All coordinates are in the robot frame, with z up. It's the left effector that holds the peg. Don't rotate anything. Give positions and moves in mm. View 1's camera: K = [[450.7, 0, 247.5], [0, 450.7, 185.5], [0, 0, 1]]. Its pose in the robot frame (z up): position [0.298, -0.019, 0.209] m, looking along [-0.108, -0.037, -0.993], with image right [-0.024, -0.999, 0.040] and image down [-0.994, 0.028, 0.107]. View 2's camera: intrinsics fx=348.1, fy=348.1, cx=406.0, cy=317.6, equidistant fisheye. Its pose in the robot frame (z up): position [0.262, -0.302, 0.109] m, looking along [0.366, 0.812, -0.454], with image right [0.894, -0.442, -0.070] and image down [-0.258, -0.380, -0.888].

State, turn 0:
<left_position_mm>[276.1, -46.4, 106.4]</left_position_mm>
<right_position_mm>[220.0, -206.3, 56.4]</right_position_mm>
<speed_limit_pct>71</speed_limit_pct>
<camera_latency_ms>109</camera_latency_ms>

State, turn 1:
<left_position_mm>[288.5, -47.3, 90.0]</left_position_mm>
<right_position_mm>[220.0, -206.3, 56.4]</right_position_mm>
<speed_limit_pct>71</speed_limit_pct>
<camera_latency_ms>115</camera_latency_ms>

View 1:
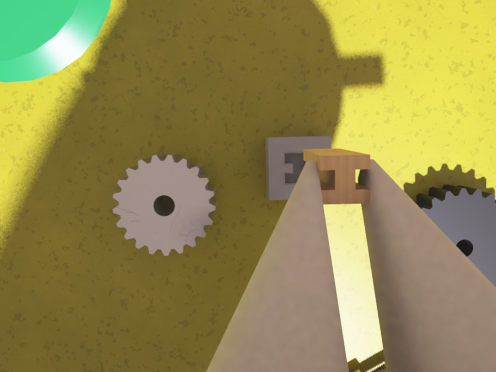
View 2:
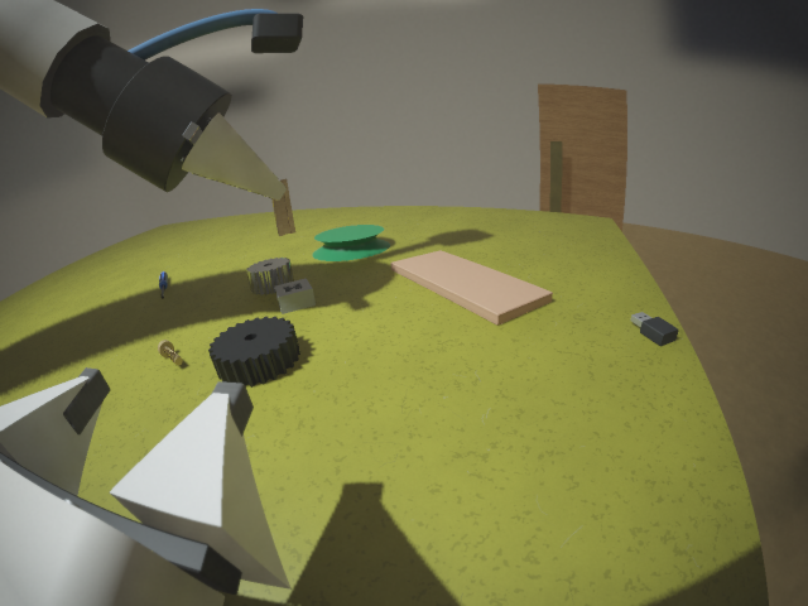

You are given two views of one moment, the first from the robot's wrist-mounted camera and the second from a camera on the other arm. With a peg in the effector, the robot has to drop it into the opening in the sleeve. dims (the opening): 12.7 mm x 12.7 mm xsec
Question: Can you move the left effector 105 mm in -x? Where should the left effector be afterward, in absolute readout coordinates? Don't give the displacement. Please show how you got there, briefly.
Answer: Now at [288.5, -47.3, 90.0]
Move by [-105.0, 0.0, 0.0]
x: 288.5 - 105.0 = 183.5
y: -47.3 + 0.0 = -47.3
z: 90.0 + 0.0 = 90.0
=> [183.5, -47.3, 90.0]
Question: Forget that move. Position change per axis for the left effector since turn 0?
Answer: [12.4, -0.9, -16.4]
